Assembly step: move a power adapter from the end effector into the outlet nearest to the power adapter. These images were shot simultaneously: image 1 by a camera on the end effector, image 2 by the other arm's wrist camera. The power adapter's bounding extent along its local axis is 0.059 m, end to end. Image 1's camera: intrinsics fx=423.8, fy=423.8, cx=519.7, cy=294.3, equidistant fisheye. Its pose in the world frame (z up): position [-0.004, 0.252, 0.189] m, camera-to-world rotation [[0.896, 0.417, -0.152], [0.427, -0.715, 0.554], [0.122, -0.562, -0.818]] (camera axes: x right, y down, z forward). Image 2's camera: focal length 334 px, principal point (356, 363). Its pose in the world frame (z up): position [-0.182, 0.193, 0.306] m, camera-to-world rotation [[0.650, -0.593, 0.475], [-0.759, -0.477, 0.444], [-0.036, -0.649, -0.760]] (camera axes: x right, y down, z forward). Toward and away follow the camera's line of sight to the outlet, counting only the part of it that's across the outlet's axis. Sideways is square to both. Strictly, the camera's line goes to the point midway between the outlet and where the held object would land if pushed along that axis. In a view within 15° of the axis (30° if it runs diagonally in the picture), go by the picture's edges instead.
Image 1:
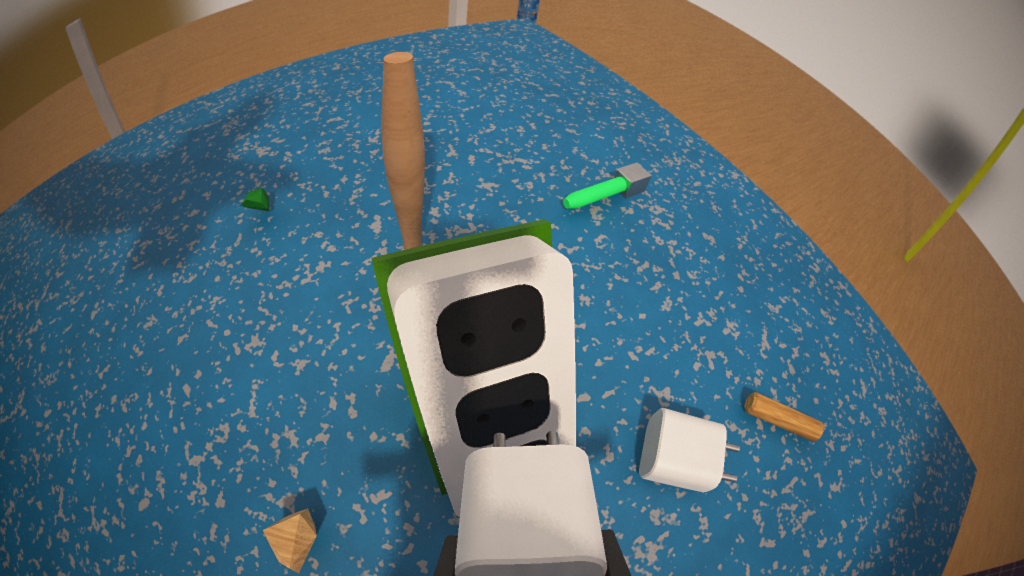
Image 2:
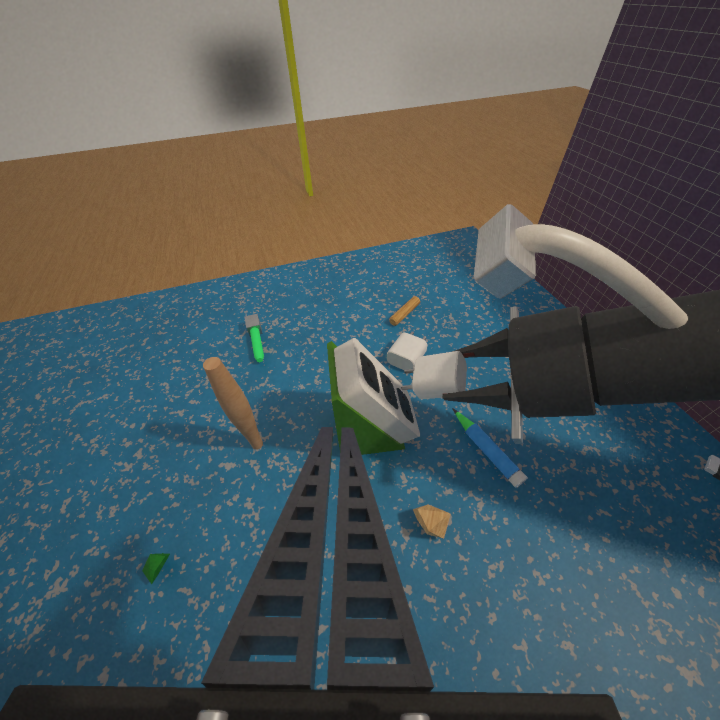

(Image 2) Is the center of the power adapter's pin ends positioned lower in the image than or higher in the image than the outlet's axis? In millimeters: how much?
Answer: 3.1 mm higher
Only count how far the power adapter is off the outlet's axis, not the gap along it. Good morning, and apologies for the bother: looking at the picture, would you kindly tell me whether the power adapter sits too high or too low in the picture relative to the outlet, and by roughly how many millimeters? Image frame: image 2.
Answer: Too high, by 3.1 mm
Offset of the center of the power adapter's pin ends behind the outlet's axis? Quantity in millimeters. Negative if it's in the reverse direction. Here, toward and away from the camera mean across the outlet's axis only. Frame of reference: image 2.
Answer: -2.2
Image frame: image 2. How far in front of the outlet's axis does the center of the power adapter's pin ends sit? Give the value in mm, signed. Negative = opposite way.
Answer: 2.2
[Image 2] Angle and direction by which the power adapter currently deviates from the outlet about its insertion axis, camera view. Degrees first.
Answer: 3° clockwise
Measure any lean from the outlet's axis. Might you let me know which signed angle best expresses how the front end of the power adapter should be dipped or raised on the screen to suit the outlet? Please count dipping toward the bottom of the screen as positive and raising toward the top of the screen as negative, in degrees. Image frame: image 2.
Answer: +17°
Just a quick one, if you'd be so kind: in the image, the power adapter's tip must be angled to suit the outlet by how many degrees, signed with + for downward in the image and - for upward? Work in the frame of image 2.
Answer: +17°
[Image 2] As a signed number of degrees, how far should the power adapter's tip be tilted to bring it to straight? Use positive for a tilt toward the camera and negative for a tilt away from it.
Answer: +14°
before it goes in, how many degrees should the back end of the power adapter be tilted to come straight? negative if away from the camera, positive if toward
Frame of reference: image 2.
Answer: -14°
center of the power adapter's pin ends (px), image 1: (525, 435)
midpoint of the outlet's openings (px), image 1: (505, 412)
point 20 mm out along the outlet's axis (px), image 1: (524, 444)
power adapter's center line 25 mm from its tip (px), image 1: (527, 489)
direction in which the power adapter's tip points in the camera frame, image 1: [-0.02, -0.44, 0.90]
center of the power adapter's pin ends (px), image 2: (403, 379)
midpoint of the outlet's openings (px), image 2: (389, 389)
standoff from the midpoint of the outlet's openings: 18.9 mm
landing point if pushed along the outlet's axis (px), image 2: (387, 387)
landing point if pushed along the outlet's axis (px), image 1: (507, 404)
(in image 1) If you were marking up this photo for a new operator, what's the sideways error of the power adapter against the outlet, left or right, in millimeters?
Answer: Right, 2.1 mm
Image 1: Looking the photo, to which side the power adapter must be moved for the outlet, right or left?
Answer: Left
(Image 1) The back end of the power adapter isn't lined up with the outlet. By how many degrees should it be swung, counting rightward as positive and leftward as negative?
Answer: +20°
